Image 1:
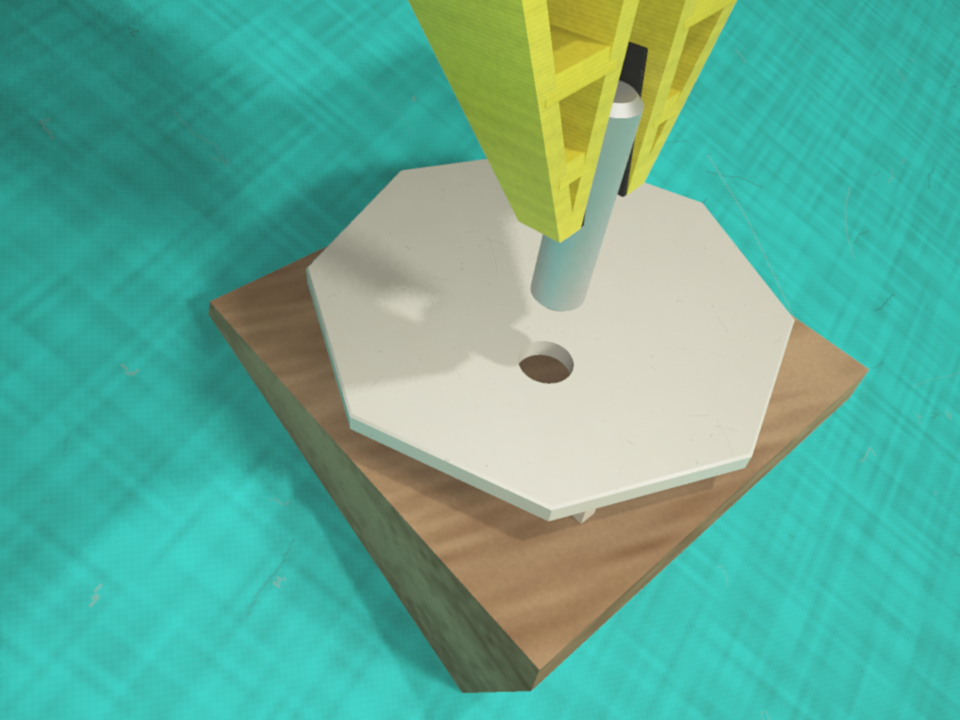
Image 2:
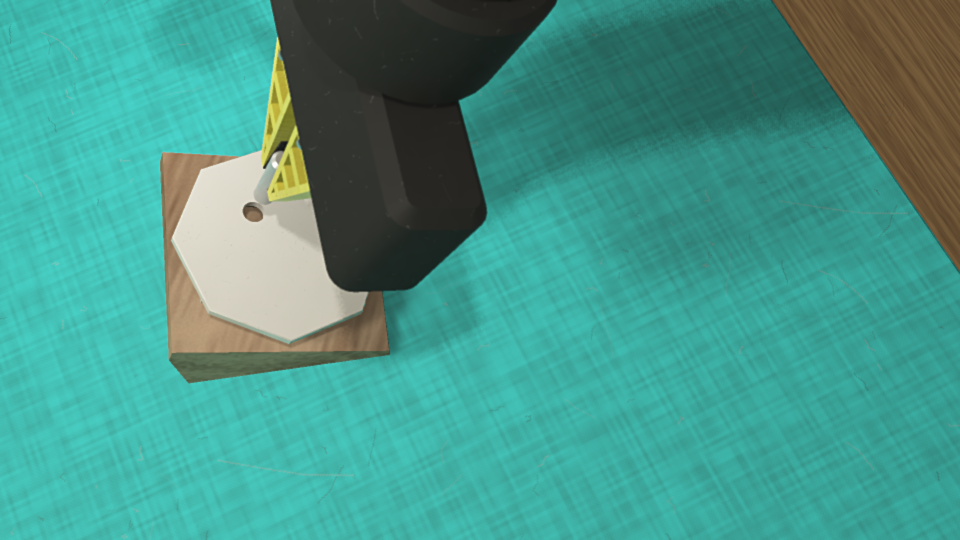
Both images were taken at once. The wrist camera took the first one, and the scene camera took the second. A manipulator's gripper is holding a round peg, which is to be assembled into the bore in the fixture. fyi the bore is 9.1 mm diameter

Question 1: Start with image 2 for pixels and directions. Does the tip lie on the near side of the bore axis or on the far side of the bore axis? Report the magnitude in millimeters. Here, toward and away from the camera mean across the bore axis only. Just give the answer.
0.3 mm to the far side
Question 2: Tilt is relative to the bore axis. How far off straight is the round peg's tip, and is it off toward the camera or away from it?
3°, away from the camera
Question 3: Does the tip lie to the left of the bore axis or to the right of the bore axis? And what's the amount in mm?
0.7 mm right
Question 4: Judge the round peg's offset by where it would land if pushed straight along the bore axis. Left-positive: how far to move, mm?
0.7 mm
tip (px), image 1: (556, 297)
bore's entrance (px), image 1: (545, 361)
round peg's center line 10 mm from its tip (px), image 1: (570, 245)
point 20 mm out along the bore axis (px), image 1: (566, 270)
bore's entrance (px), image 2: (253, 212)
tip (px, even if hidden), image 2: (263, 196)
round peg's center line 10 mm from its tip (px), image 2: (268, 185)
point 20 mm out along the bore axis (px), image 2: (264, 189)
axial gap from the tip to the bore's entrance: 13.9 mm
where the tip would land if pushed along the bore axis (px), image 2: (255, 212)
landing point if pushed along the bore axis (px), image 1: (542, 358)
